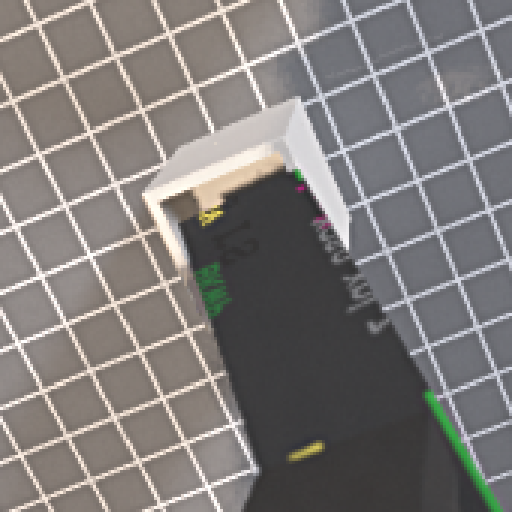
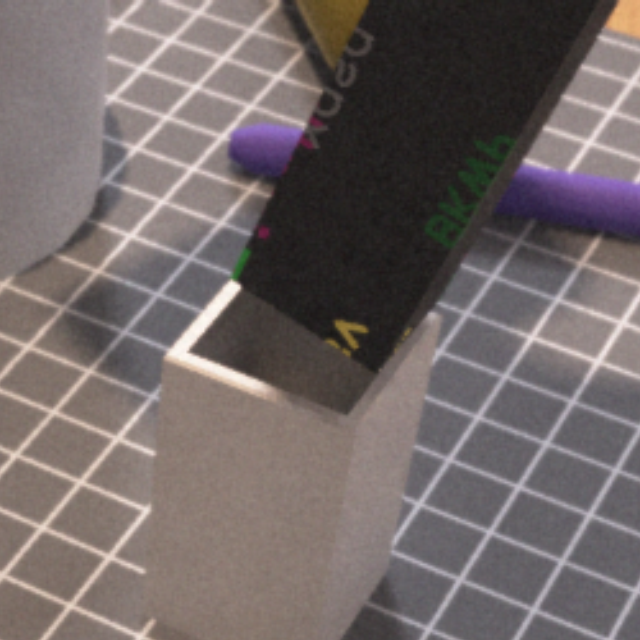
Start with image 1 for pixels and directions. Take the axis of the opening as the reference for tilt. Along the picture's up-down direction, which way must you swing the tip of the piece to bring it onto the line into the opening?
Downward

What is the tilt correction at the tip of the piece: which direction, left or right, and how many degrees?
Right, 14°

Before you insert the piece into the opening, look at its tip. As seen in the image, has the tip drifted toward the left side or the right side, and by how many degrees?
The left side, 14 degrees

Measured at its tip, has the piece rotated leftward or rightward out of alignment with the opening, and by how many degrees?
Leftward, 14°

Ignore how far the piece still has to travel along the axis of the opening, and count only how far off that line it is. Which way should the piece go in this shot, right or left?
It should go left.

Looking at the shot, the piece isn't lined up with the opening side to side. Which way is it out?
Right

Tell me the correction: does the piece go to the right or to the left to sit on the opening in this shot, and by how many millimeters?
To the left, 2.9 millimeters

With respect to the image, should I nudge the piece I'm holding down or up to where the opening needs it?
up

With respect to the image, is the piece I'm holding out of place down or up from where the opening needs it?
down

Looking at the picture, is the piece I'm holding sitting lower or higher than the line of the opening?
lower
